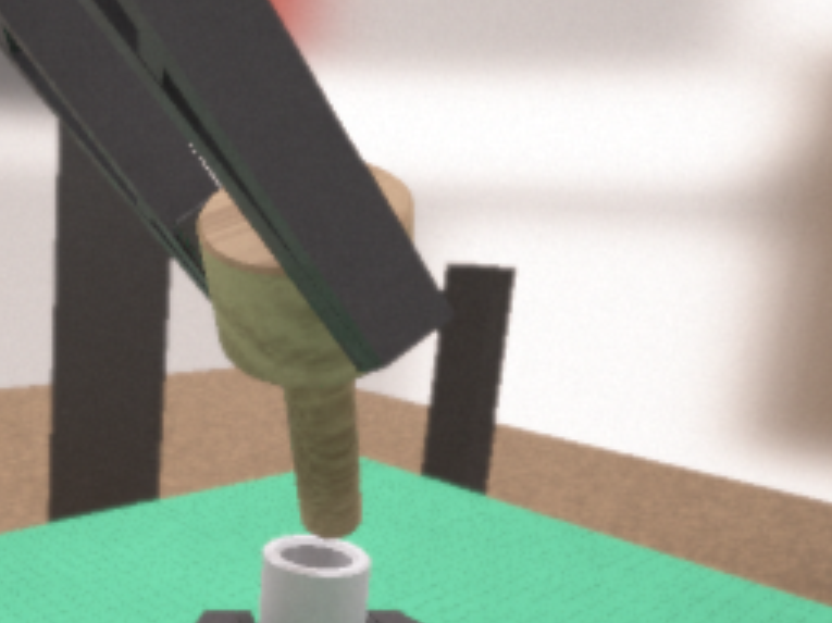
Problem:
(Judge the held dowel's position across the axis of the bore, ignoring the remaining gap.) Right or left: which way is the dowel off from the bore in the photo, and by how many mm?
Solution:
Right, 1 mm
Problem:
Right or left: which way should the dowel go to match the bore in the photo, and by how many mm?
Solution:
Left, 1 mm
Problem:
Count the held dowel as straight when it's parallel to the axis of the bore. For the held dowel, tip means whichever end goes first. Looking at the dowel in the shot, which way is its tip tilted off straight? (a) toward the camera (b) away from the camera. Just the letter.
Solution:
b
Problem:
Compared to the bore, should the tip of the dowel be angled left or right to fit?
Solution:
Left.
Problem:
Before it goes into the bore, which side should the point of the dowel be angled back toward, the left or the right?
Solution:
It should be angled back toward the left.
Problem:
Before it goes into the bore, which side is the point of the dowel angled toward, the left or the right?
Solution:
It's angled toward the right.
